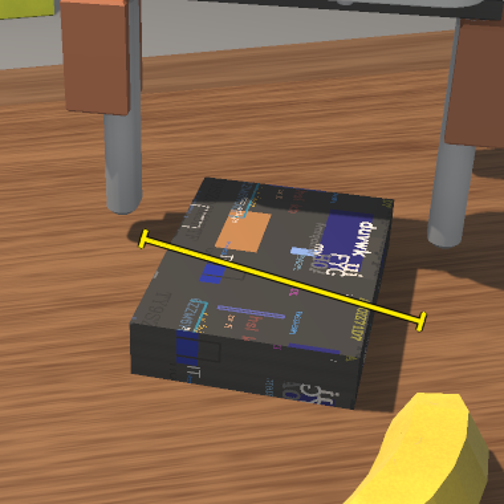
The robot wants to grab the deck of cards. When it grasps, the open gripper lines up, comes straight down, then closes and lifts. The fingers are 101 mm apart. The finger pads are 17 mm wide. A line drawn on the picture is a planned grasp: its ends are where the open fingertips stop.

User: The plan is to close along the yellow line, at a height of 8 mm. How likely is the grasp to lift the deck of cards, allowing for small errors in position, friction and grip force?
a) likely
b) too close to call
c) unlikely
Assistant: a
